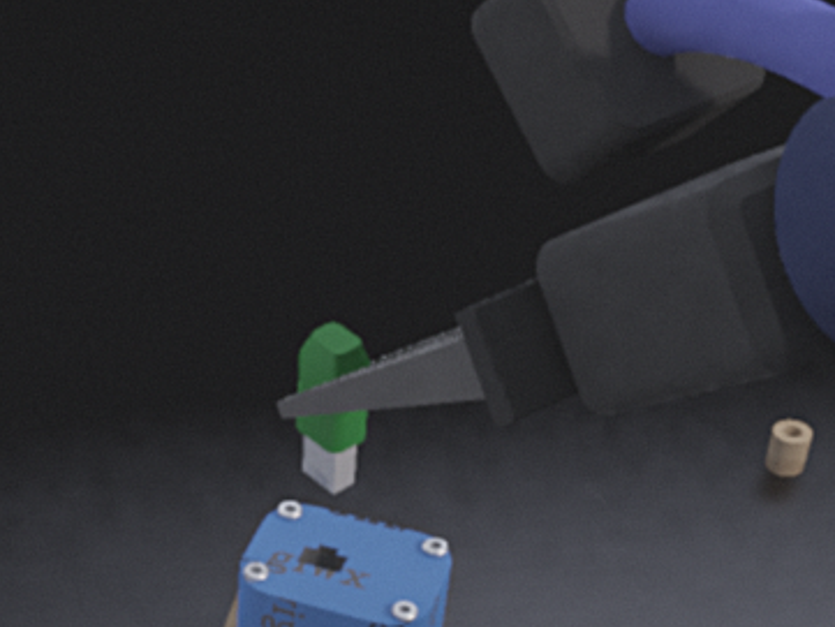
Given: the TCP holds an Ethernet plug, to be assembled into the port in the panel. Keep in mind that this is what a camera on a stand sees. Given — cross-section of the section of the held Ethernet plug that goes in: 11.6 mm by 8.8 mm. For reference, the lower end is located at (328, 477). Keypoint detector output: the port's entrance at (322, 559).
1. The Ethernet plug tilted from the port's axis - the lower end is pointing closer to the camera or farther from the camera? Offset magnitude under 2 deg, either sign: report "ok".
Farther

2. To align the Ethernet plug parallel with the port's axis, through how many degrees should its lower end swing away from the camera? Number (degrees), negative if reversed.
-4

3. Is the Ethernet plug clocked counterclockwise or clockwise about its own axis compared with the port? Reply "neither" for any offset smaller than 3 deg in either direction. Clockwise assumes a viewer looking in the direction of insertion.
Clockwise

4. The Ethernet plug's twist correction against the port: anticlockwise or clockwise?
The twist correction is anticlockwise.

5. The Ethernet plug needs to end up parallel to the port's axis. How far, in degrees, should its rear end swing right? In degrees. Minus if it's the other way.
2

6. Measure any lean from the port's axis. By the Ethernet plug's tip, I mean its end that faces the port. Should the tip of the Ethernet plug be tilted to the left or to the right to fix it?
The tip should be tilted to the left.

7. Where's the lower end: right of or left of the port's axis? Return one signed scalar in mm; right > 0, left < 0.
-0.5

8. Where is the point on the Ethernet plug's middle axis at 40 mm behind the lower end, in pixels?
(335, 354)

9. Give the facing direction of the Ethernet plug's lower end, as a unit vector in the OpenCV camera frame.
[0.08, 0.67, 0.74]

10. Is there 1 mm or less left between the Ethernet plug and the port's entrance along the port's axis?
No

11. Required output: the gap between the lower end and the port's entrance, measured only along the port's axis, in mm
26.1 mm

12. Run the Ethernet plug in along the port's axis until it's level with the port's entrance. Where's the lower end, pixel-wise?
(320, 555)
